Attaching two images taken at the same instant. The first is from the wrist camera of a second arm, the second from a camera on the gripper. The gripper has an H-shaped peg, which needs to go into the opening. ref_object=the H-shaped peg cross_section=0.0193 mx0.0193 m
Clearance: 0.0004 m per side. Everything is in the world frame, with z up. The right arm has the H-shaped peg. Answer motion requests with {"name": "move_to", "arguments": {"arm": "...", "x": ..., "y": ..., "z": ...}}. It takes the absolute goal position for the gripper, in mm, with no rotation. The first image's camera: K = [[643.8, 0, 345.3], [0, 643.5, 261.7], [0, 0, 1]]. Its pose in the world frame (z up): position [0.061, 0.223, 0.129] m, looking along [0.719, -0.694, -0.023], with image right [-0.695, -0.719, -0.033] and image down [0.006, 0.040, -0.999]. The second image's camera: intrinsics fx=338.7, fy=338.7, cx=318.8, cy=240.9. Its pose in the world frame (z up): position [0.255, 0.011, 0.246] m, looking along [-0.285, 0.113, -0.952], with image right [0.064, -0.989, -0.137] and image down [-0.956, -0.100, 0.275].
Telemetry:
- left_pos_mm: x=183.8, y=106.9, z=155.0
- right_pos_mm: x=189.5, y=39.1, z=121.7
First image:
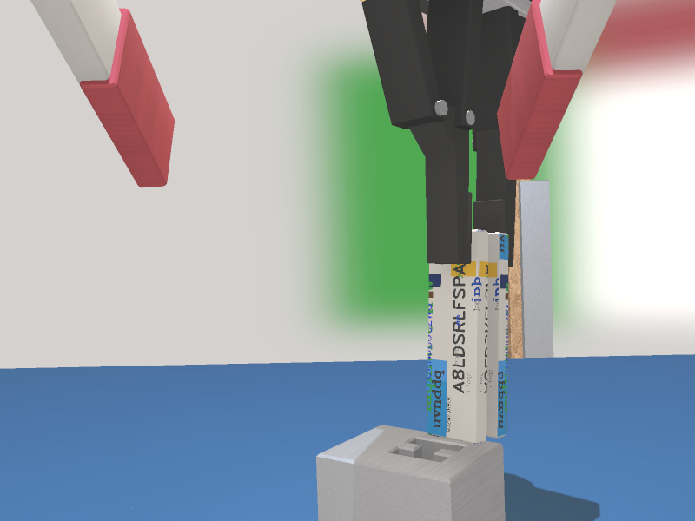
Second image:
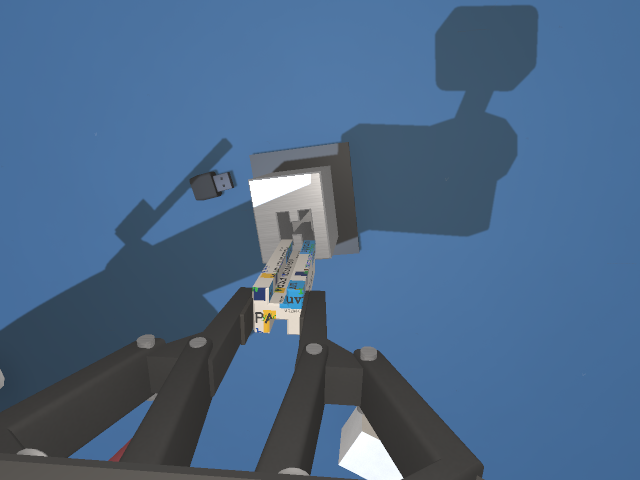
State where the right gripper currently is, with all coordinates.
x=189.5, y=39.1, z=121.7

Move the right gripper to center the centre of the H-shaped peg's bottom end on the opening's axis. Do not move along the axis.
{"name": "move_to", "arguments": {"arm": "right", "x": 203.9, "y": 42.8, "z": 121.7}}

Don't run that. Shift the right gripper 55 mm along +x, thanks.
{"name": "move_to", "arguments": {"arm": "right", "x": 244.5, "y": 39.1, "z": 121.7}}
